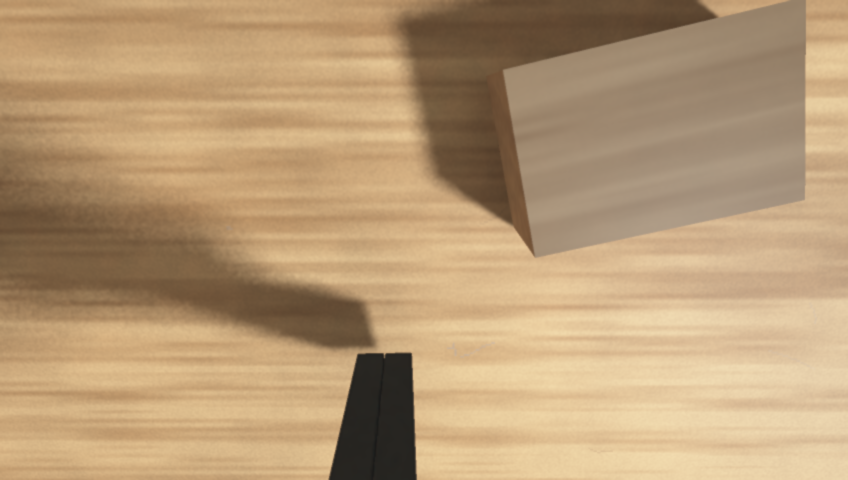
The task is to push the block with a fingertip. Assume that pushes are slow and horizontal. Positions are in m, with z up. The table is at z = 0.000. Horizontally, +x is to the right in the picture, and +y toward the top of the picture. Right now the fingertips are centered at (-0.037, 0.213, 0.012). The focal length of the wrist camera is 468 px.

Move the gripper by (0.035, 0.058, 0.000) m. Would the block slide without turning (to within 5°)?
No.

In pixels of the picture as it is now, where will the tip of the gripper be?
(559, 114)

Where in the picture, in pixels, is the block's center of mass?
(632, 133)
